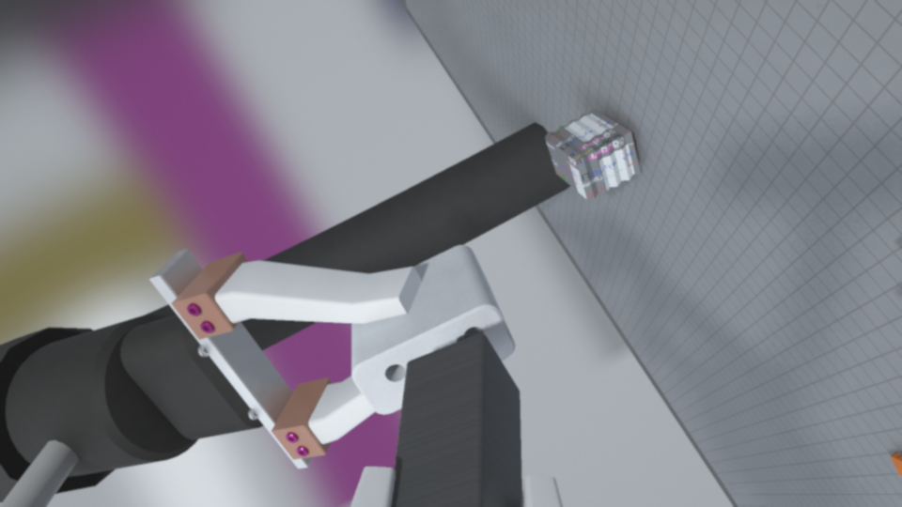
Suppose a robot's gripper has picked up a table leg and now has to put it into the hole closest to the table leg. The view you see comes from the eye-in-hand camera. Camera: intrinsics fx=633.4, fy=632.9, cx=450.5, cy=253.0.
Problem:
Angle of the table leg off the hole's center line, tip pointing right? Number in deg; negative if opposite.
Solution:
12.1

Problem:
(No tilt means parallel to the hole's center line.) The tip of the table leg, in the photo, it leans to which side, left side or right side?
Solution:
right

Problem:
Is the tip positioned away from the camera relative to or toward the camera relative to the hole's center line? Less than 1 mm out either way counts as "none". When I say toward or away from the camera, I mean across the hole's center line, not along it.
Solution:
none

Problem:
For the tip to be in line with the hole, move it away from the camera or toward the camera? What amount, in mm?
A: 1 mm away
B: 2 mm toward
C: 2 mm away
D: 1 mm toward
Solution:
D

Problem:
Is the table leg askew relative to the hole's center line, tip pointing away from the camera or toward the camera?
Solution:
Toward

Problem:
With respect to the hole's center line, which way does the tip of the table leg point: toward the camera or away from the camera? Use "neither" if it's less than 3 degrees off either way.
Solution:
neither

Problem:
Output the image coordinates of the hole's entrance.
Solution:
[473, 335]

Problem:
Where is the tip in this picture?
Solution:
[465, 341]

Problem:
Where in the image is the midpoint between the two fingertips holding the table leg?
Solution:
[458, 500]

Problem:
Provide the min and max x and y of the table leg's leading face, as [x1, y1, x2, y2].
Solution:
[456, 334, 474, 349]

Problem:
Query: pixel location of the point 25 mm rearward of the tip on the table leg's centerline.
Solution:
[462, 397]

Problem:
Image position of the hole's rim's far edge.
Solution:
[476, 344]

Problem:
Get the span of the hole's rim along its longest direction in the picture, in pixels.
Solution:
21

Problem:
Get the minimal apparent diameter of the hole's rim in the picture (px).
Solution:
18

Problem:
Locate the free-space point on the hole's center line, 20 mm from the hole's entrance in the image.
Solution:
[486, 373]

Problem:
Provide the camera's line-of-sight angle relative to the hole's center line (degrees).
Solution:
33.2

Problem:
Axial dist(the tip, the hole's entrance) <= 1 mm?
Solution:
Yes

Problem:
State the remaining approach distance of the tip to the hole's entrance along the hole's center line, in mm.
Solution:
1 mm

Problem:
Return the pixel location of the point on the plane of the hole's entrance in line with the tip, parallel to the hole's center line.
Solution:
[465, 340]
